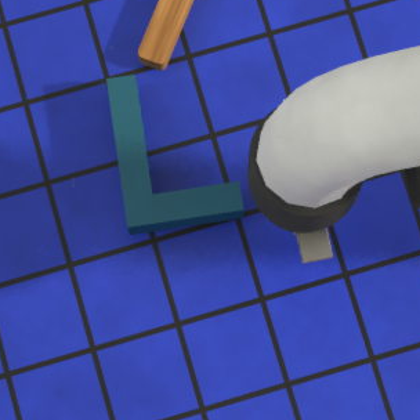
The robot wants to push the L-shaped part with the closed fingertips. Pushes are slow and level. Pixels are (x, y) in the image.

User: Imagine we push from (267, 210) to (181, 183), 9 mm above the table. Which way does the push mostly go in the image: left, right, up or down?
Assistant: left

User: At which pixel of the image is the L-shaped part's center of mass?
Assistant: (156, 173)

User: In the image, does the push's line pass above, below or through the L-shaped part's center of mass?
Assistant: Through it

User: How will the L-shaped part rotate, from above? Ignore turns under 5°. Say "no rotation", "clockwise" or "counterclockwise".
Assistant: no rotation
